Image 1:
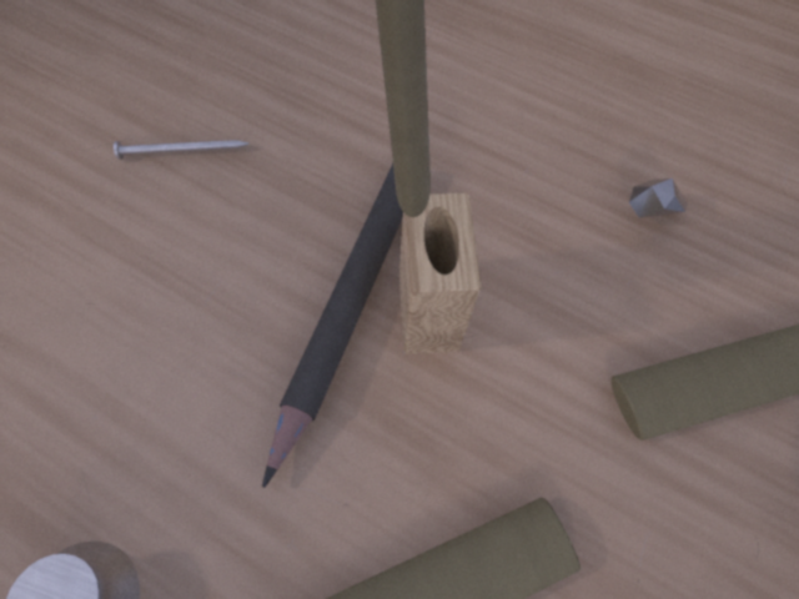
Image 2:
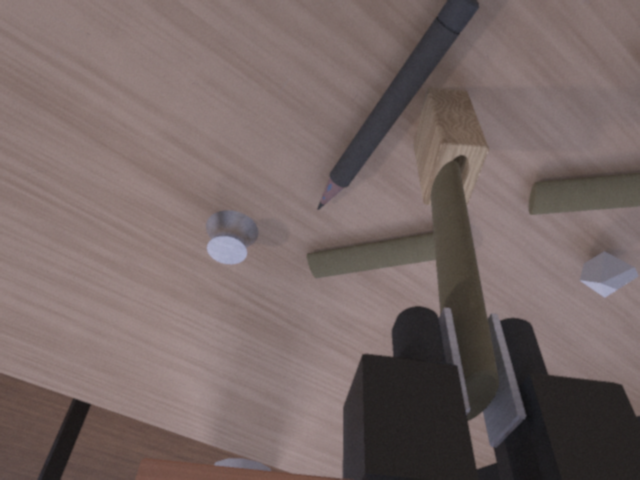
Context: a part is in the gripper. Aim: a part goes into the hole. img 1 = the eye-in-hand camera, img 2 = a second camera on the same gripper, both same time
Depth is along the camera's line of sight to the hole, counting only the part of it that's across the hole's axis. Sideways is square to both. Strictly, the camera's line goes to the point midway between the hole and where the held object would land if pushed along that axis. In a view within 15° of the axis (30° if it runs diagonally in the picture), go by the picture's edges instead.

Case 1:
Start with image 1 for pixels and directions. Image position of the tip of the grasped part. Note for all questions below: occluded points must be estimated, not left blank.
(413, 186)
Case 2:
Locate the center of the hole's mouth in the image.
(441, 239)
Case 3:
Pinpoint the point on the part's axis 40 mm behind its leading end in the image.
(403, 50)
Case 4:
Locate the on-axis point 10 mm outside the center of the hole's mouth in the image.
(445, 219)
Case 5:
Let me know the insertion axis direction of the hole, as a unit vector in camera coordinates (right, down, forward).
[-0.02, 0.44, 0.90]
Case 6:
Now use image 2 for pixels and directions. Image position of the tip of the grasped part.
(444, 184)
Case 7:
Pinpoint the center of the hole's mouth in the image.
(454, 177)
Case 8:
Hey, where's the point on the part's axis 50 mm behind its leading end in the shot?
(456, 277)
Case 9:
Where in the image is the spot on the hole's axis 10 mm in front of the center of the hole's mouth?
(458, 193)
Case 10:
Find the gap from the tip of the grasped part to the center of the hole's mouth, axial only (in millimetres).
15 mm
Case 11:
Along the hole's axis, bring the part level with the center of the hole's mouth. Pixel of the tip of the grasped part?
(439, 161)
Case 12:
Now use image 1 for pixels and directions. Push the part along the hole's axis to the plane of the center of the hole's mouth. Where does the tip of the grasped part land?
(410, 218)
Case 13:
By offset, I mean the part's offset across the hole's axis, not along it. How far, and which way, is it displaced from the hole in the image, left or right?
9 mm left
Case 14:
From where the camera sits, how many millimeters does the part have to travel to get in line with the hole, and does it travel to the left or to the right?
9 mm, to the right
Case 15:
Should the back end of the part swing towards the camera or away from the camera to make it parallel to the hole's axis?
Towards
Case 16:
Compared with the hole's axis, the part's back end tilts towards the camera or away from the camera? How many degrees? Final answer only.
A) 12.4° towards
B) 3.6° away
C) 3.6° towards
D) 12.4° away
B
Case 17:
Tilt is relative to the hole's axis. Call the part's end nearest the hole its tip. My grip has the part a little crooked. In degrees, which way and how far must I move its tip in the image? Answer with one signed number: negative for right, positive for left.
6.3°
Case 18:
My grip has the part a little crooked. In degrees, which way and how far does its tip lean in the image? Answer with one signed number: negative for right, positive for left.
-6.3°
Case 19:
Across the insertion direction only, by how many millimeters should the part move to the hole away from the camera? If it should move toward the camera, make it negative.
-5 mm
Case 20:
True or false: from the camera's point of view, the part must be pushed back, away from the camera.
False
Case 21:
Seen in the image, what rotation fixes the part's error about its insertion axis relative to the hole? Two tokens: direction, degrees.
anticlockwise 3.1
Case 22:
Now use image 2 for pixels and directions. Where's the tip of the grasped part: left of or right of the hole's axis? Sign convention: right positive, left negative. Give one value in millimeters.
-4
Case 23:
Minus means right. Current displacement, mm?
4 mm
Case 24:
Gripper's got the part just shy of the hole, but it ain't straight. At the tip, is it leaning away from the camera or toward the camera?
Away
